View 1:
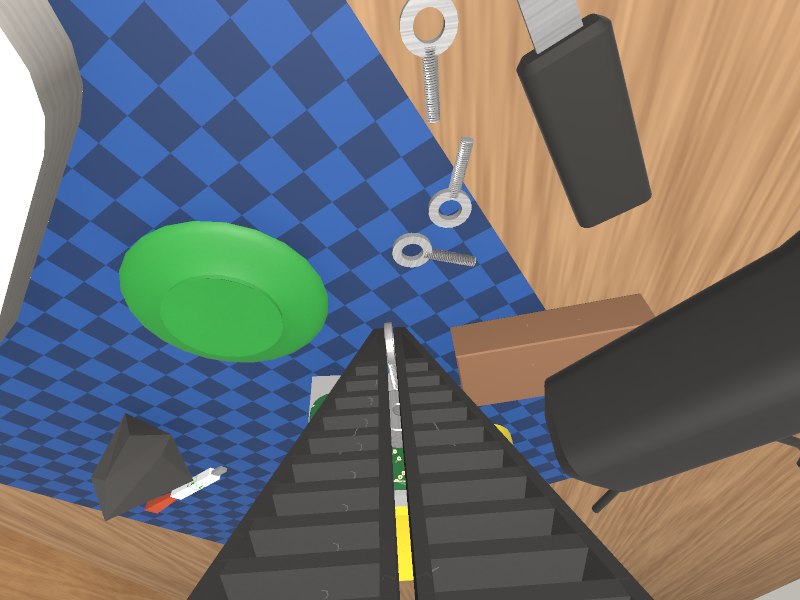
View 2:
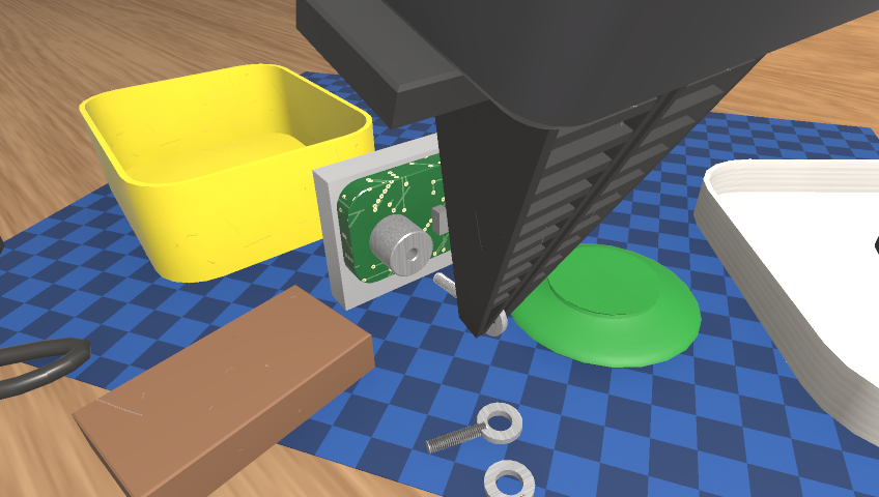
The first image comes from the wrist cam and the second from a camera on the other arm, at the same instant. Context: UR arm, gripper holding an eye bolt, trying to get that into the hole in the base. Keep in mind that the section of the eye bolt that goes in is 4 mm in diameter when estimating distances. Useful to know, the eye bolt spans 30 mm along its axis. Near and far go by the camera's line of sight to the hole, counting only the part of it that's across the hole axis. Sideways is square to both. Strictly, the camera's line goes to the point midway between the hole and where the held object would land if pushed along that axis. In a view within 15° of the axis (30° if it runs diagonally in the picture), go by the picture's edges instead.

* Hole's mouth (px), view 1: [398, 409]
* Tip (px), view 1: [396, 385]
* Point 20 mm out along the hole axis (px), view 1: [400, 379]
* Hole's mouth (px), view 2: [412, 254]
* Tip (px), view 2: [437, 277]
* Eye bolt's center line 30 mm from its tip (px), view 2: [504, 326]
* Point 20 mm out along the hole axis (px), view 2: [447, 283]
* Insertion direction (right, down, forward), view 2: [-0.59, -0.45, 0.67]
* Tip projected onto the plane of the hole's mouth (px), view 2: [415, 258]
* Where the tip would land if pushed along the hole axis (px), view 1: [396, 404]
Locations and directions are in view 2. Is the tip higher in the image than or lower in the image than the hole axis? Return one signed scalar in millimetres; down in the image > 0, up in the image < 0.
0
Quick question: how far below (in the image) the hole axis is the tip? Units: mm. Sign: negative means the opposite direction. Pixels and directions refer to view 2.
0
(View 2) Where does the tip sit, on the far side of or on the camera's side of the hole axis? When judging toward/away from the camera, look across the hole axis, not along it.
Far side
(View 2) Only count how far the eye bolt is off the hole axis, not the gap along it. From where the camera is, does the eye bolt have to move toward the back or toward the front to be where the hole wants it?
front
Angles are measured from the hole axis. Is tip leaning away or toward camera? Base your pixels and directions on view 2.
toward
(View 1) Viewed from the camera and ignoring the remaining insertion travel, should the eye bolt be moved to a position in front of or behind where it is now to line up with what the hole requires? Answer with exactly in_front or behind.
in_front
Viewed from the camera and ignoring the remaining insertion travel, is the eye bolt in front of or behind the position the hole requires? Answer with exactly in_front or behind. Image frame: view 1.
behind
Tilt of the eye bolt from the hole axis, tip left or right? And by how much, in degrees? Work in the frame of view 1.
Right, 7°
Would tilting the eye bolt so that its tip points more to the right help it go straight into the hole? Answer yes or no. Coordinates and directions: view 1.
no
